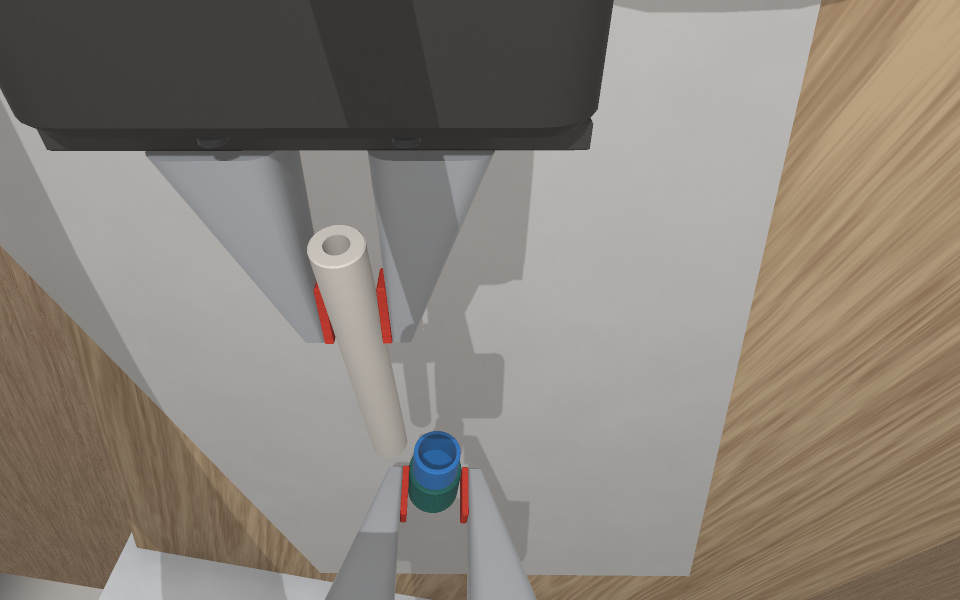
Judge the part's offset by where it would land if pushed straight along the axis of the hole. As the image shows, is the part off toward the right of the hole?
No

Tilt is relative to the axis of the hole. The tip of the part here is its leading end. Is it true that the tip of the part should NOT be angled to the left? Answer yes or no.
no

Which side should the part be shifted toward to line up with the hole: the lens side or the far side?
the lens side

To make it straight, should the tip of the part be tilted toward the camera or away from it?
The tip should be tilted 5° toward the camera.

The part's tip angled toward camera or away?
away
